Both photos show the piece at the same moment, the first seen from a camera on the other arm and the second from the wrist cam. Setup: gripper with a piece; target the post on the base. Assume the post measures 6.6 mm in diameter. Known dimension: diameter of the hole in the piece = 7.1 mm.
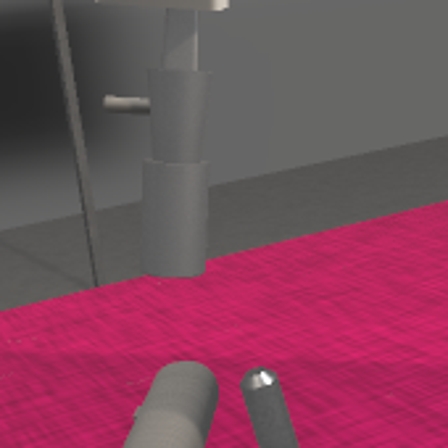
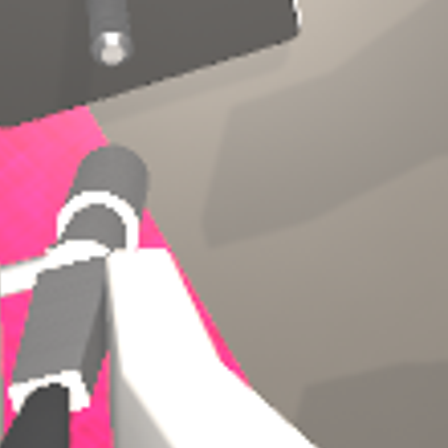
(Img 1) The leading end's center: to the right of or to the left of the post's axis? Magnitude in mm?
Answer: left, 8 mm
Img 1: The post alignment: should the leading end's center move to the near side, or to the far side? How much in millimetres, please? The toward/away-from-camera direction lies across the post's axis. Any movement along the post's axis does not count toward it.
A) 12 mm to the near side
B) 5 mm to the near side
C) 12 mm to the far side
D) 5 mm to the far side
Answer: B
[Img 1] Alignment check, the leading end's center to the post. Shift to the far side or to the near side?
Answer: near side
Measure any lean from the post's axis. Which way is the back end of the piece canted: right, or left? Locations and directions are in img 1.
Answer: It's canted right.
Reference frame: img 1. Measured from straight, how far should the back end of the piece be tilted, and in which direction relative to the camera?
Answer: 3°, toward the camera
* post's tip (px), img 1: [255, 371]
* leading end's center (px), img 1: [172, 271]
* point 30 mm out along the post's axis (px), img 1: [203, 204]
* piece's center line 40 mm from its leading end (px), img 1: [181, 28]
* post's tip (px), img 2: [112, 54]
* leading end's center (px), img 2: [112, 178]
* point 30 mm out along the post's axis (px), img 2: [127, 172]
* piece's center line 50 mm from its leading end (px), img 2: [60, 356]
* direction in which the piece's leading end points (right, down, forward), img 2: [0.07, -0.22, 0.97]
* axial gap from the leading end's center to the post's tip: 20 mm
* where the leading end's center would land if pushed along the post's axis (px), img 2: [104, 102]
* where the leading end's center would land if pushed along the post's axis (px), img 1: [206, 376]
